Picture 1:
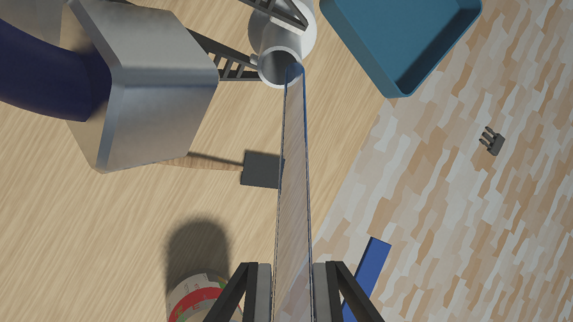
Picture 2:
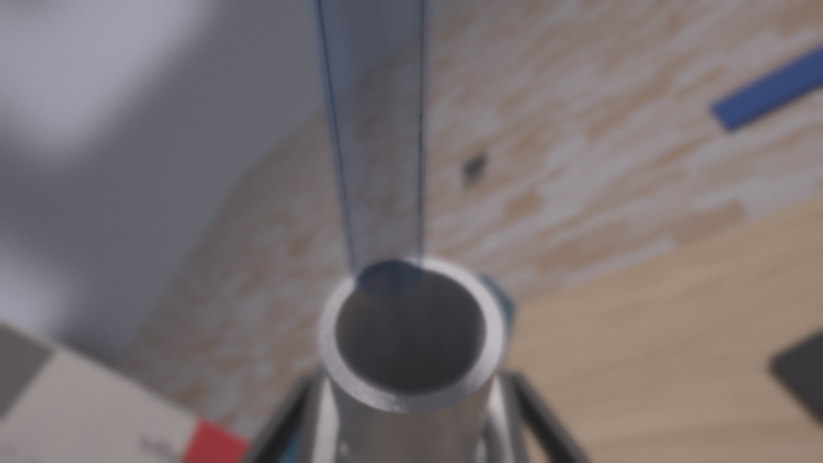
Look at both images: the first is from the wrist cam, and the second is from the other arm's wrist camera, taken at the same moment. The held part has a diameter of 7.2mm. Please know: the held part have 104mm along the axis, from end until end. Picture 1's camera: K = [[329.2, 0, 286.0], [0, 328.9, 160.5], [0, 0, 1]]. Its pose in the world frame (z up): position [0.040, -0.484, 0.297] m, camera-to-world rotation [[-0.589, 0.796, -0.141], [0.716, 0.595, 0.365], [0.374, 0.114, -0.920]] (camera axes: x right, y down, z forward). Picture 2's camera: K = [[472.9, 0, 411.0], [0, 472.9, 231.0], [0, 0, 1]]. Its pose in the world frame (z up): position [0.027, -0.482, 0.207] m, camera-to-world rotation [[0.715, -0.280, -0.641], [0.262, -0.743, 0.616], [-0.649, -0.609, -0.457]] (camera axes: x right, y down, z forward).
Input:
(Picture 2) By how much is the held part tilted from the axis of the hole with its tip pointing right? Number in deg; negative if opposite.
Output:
0

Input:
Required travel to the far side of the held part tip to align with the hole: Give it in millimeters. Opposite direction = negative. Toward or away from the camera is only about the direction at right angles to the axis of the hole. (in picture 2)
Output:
-5
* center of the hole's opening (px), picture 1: (279, 68)
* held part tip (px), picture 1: (295, 72)
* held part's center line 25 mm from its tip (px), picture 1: (294, 109)
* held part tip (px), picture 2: (387, 266)
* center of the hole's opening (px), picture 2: (410, 324)
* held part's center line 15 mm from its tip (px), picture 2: (378, 130)
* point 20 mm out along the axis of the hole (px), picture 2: (407, 131)
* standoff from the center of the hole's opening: 2 mm
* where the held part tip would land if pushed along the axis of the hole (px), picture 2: (387, 280)
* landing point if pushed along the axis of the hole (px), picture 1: (295, 69)

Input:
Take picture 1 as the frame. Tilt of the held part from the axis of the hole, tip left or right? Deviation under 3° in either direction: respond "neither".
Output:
neither

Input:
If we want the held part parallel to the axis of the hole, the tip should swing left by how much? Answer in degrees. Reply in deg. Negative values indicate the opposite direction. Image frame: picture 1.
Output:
0
